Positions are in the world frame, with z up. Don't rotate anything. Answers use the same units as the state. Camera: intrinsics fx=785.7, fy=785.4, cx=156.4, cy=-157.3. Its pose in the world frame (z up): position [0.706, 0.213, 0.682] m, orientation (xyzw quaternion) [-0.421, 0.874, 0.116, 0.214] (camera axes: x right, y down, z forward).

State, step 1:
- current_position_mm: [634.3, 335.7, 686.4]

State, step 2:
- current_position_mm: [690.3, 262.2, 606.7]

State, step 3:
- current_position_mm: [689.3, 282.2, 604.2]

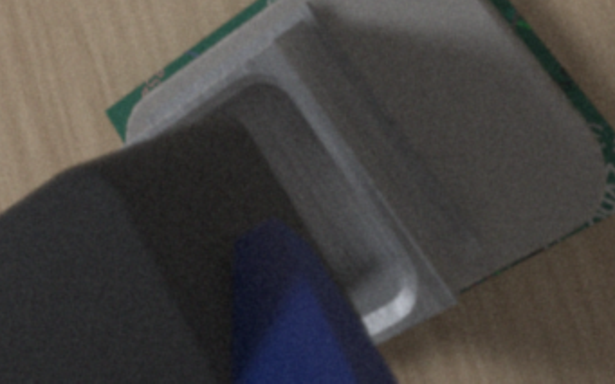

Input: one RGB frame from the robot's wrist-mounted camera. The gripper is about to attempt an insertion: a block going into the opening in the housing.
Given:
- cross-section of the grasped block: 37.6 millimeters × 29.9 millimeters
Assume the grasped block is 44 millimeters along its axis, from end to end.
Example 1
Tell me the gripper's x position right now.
689.3 mm
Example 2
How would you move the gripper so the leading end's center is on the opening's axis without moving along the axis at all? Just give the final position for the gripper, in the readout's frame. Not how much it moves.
[688.1, 282.3, 604.2]
